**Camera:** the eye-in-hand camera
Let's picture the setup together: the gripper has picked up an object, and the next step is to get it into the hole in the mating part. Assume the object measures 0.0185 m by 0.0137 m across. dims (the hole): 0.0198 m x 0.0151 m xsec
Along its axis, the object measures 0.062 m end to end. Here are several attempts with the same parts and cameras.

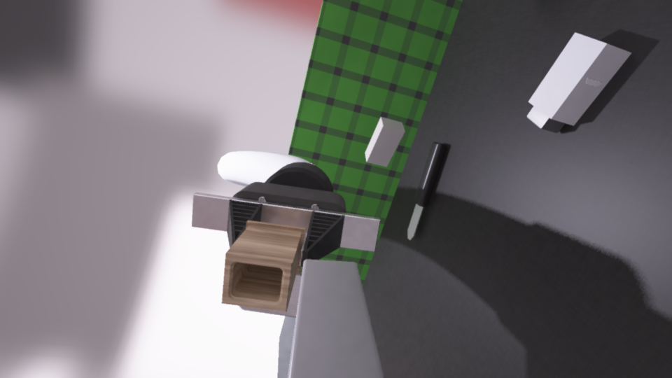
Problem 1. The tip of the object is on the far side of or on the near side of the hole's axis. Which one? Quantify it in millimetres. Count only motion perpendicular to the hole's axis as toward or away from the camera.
17.8 mm to the near side
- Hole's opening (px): [256, 283]

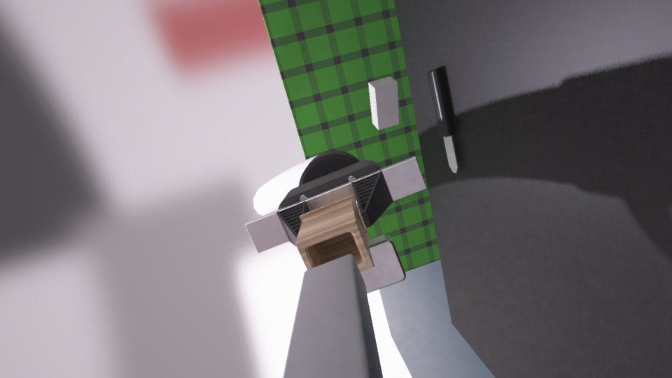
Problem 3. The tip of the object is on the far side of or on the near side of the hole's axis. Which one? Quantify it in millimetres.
0.4 mm to the near side
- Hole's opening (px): [335, 256]

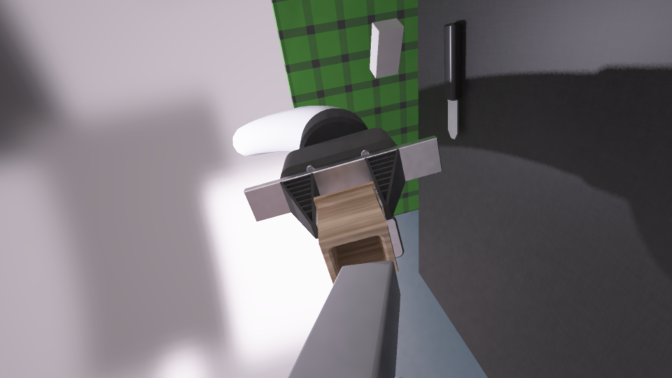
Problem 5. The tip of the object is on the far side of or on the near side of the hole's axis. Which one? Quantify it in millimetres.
0.0 mm
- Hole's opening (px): [359, 258]

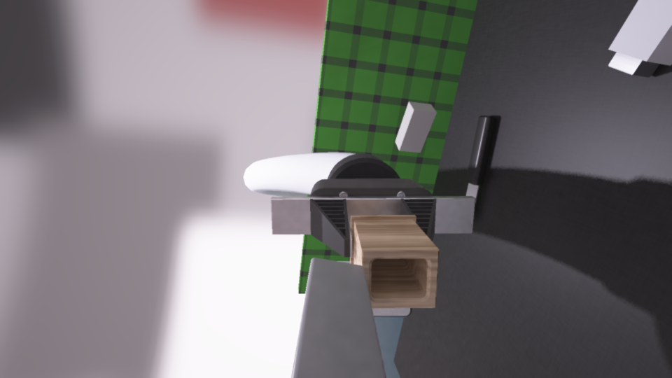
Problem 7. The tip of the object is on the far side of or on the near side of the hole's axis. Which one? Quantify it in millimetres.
6.0 mm to the near side
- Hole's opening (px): [399, 280]
